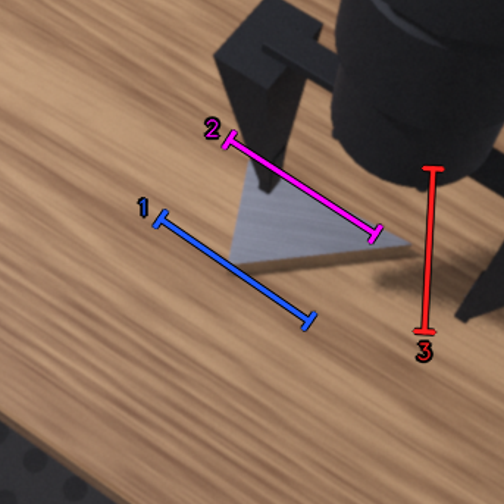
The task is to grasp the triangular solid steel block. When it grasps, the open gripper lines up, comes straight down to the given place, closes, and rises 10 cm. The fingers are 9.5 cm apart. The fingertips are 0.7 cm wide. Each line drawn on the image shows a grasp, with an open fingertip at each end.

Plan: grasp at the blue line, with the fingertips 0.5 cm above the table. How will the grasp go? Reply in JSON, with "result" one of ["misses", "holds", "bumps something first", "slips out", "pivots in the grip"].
{"result": "slips out"}
